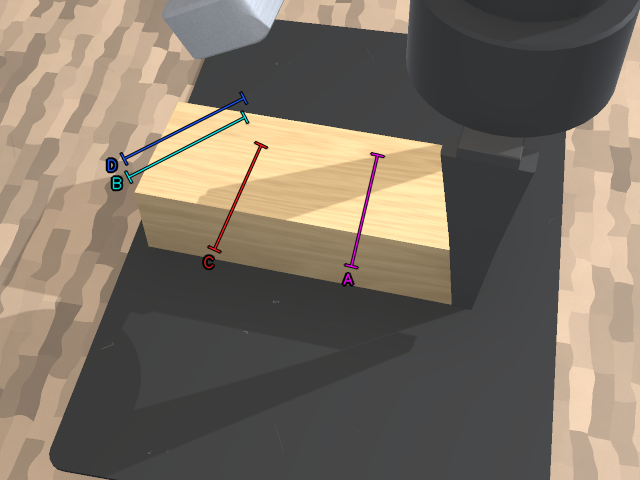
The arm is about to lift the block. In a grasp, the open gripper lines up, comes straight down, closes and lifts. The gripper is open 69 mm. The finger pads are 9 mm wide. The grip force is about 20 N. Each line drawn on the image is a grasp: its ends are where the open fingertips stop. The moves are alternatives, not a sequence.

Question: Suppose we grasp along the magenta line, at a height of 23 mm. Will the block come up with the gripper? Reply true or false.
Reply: true

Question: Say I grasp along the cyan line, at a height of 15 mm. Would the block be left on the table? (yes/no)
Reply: yes

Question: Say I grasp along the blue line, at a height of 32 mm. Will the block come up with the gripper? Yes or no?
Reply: No
